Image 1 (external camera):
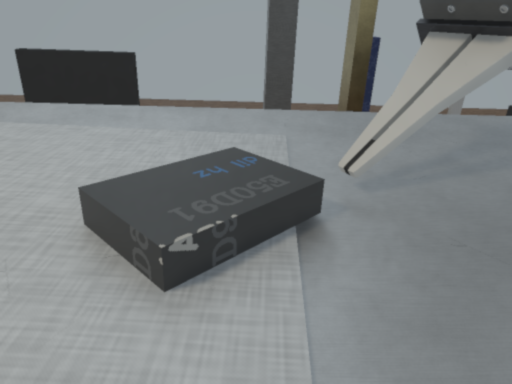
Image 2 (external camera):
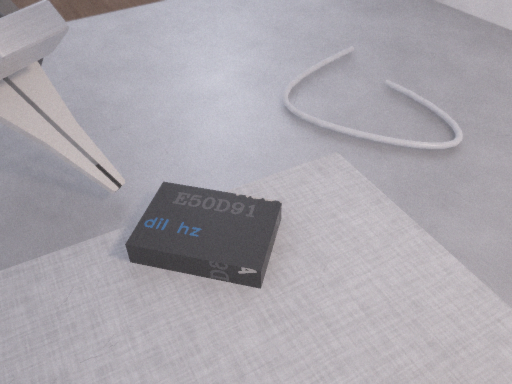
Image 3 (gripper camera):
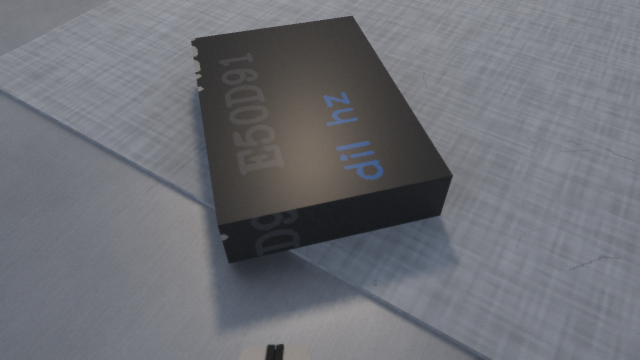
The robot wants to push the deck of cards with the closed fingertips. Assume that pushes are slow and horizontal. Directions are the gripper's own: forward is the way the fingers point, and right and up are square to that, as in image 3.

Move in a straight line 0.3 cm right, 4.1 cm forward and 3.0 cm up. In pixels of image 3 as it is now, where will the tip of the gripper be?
[292, 191]

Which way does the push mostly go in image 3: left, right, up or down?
up

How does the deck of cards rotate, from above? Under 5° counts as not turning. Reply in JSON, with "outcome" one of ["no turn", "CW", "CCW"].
{"outcome": "no turn"}

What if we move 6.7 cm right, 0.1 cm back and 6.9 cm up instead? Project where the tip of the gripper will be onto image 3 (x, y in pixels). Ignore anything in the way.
[595, 45]
